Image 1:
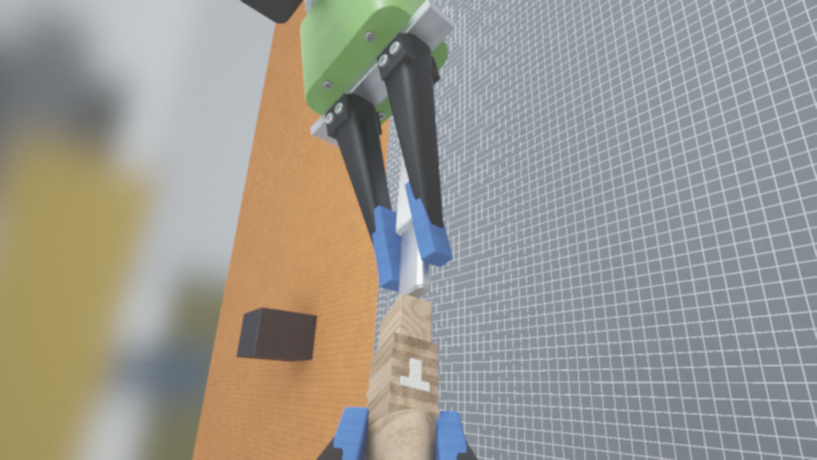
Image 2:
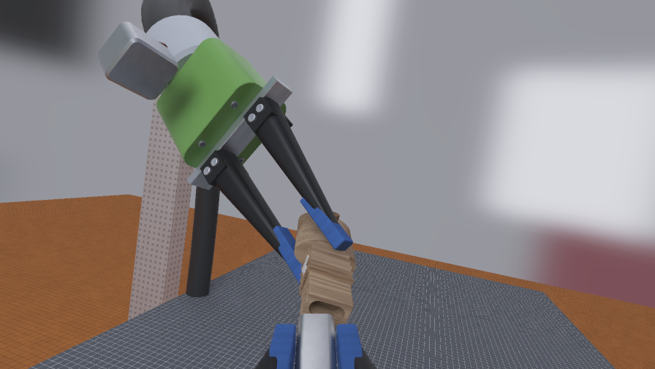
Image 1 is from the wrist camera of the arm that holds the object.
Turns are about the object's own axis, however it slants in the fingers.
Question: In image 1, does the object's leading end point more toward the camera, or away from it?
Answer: Away

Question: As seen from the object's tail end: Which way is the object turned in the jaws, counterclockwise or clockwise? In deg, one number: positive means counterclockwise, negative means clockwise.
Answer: -22
